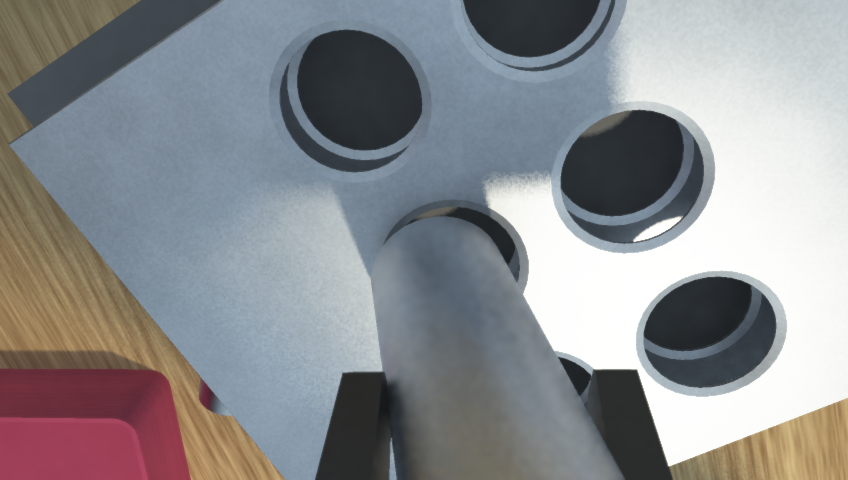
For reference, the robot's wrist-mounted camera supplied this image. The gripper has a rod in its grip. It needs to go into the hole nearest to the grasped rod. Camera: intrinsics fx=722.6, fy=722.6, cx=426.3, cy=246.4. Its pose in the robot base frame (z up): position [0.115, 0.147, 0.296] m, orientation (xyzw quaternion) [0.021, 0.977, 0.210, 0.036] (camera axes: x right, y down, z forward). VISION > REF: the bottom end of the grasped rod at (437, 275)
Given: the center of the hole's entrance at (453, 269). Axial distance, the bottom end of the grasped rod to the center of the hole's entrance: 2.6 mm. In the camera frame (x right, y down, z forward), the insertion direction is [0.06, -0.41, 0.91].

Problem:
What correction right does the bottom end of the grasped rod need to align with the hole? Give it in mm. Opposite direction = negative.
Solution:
3.5
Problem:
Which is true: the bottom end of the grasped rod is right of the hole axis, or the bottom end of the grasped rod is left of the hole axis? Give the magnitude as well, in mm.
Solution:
left, 3.5 mm
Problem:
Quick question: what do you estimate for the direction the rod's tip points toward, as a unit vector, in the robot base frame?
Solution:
[0.19, 0.01, -0.98]
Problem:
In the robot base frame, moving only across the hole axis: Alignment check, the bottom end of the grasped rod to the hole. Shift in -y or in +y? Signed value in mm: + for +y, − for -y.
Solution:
-0.1
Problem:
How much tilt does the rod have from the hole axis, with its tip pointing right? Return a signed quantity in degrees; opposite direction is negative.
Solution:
-11
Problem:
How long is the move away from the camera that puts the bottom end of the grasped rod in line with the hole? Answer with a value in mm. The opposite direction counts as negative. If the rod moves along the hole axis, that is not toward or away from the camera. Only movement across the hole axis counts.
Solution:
-0.5
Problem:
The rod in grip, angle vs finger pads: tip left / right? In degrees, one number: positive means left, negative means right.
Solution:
11
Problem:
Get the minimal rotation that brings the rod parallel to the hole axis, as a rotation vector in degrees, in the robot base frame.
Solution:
[0, 11, 0]
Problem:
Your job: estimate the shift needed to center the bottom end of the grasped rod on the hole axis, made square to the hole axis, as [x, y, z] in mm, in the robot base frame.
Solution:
[-3.6, -0.1, 0.0]
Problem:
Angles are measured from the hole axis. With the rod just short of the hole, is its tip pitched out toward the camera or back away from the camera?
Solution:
Back away from the camera
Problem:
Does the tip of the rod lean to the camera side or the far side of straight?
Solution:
It leans to the far side, by 2°.
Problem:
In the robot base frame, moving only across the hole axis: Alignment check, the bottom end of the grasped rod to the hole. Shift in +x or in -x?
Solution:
-x
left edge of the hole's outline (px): (388, 264)
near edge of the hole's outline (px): (459, 208)
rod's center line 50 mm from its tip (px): (482, 413)
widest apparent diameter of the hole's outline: 132 px
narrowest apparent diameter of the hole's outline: 118 px
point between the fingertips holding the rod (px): (488, 383)
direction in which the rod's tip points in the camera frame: [-0.13, -0.39, 0.91]
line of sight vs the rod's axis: 27 degrees
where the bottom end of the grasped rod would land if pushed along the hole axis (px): (437, 270)
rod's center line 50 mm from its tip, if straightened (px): (421, 419)
